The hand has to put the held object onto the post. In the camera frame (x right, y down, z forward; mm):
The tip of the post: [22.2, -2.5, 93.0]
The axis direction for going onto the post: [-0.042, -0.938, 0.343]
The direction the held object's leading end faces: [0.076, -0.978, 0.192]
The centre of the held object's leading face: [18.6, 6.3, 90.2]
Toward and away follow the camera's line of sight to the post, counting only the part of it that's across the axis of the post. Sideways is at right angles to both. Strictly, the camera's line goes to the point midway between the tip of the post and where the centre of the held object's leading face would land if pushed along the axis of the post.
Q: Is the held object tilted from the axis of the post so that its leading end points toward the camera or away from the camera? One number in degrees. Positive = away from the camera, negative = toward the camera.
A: -7
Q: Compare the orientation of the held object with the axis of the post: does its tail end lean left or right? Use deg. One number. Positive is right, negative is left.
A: -9
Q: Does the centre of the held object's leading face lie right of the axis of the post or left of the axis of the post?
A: Left
